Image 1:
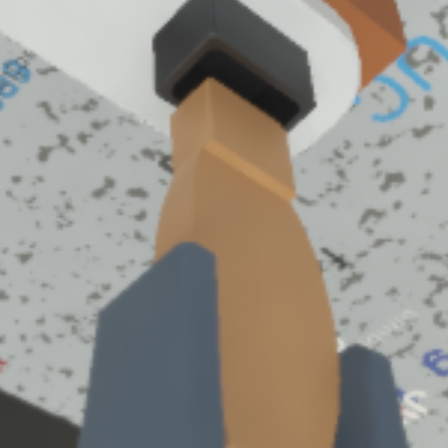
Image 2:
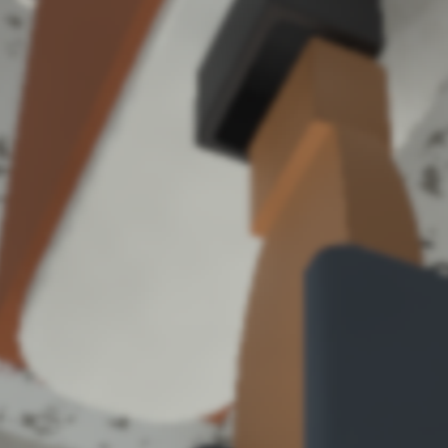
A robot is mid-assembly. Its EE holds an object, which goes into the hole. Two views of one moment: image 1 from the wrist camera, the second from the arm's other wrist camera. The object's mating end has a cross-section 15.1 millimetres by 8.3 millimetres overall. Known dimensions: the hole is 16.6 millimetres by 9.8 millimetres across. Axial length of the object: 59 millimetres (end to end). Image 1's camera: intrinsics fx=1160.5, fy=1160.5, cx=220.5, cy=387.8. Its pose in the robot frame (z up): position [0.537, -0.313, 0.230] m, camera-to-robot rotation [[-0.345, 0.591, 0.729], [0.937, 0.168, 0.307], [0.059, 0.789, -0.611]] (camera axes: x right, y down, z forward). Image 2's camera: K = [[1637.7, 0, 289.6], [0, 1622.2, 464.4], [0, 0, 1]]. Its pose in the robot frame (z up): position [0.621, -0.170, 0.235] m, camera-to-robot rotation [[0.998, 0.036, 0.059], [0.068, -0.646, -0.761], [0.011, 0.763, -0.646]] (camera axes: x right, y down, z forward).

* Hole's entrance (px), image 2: (287, 97)
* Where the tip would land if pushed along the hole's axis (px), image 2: (316, 99)
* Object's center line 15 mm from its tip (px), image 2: (319, 199)
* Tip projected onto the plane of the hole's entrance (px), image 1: (228, 116)
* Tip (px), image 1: (228, 117)
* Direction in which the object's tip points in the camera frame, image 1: [-0.06, -0.79, 0.61]
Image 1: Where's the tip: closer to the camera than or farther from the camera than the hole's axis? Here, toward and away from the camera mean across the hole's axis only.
Farther
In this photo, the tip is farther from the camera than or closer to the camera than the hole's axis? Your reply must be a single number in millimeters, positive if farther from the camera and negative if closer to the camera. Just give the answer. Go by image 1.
3
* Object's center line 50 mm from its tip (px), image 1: (257, 405)
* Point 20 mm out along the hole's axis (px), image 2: (289, 231)
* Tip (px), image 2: (316, 100)
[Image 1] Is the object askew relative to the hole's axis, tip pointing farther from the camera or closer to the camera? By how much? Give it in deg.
Farther, 0.1°
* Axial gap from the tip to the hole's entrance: 0 mm
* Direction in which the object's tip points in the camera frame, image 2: [-0.01, -0.76, 0.65]
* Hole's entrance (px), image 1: (236, 100)
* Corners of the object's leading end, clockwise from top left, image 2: (312, 36), (380, 62), (321, 160), (255, 137)
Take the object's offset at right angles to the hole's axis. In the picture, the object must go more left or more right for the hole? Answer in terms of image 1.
More right
